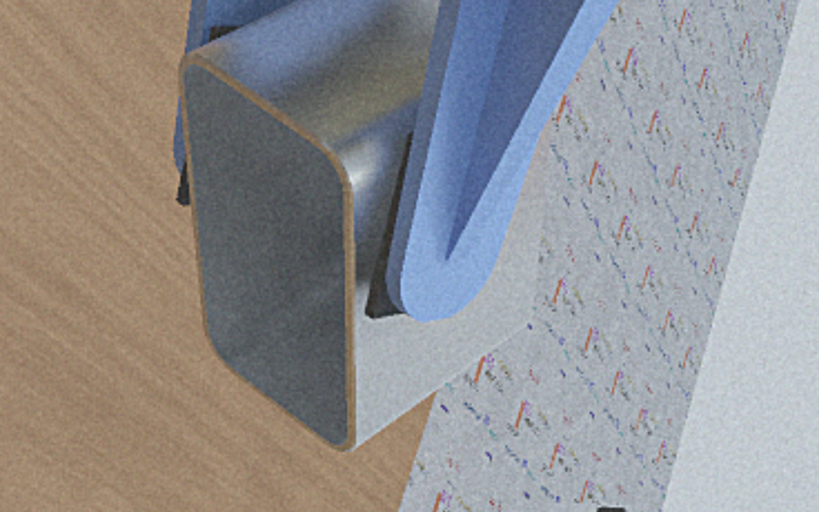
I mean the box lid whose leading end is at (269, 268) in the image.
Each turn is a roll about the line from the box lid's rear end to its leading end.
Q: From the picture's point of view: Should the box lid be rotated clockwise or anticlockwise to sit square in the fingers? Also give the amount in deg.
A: Anticlockwise, 8 deg
